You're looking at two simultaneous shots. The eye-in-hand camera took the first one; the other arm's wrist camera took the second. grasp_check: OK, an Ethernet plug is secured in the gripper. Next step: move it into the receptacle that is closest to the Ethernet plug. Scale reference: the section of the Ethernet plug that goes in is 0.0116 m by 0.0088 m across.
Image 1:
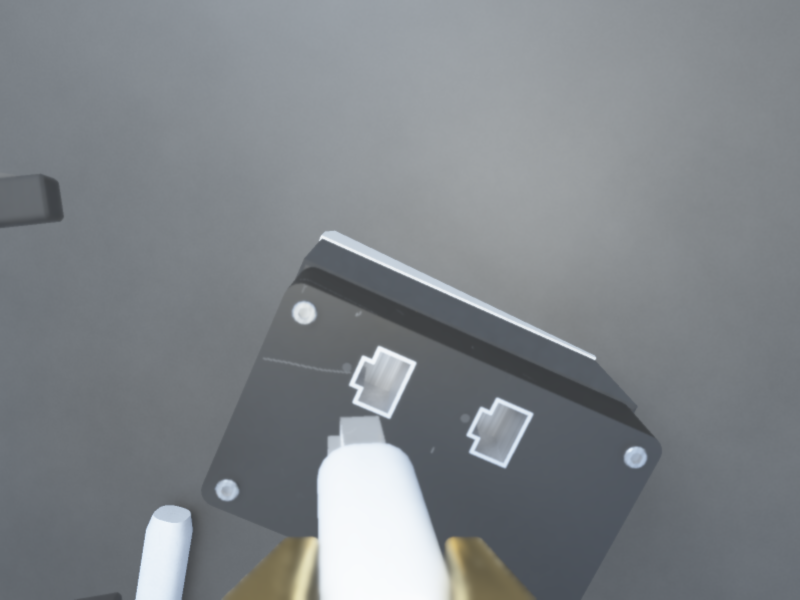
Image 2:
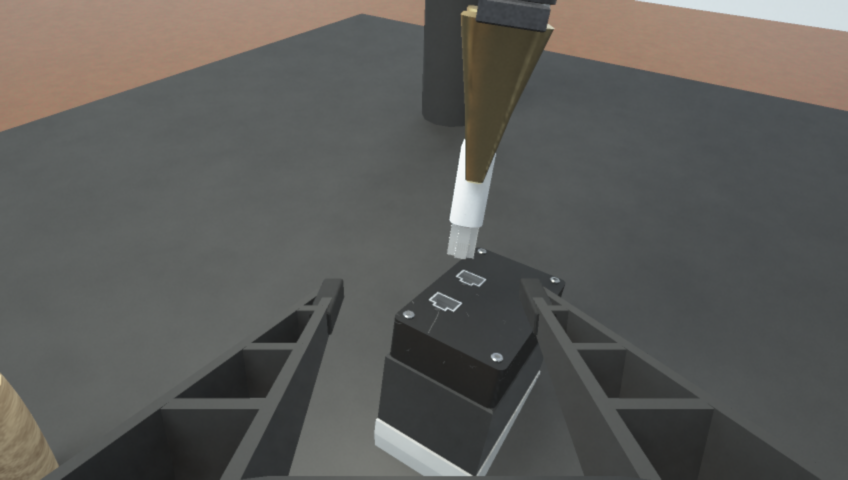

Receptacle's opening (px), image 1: [384, 382]
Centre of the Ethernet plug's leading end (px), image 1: [359, 447]
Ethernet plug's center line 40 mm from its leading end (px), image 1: [380, 575]
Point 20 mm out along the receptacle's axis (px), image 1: [381, 416]
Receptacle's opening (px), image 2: [445, 301]
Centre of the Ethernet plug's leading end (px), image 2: [460, 253]
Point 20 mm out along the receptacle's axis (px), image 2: [452, 266]
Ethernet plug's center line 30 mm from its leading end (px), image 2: [471, 189]
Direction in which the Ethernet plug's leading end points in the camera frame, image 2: [-0.13, 0.92, 0.36]
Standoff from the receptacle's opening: 29.1 mm
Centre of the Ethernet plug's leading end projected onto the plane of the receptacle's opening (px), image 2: [450, 307]
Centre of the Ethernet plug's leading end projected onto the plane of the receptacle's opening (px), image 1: [367, 393]
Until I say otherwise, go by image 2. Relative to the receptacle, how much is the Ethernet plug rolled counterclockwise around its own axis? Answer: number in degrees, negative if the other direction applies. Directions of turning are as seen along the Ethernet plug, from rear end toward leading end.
24
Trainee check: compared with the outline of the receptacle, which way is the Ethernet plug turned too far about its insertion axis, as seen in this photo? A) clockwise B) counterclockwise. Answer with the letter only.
B
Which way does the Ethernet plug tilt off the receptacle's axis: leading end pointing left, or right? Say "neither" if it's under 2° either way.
neither
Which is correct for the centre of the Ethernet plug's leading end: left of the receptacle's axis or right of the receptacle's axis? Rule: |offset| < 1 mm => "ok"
Right
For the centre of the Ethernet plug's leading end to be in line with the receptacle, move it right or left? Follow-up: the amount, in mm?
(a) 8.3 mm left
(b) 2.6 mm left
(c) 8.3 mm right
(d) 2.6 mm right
b
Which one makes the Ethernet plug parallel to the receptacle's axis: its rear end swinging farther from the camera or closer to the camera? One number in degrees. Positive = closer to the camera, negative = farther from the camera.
7
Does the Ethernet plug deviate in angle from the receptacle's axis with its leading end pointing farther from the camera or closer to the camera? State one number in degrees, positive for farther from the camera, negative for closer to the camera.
-7
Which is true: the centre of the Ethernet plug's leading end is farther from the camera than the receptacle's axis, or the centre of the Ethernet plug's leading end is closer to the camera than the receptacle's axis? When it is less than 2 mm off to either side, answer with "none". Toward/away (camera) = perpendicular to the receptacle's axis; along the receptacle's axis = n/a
Closer
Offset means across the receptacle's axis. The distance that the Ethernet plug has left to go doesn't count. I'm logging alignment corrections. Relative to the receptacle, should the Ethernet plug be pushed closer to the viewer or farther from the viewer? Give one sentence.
It should be pushed farther from the viewer.
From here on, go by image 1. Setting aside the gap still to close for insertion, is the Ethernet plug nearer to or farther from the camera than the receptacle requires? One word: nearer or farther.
farther
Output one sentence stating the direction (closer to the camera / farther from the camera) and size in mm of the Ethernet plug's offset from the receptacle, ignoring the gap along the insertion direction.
The Ethernet plug is 2.8 mm farther from the camera.
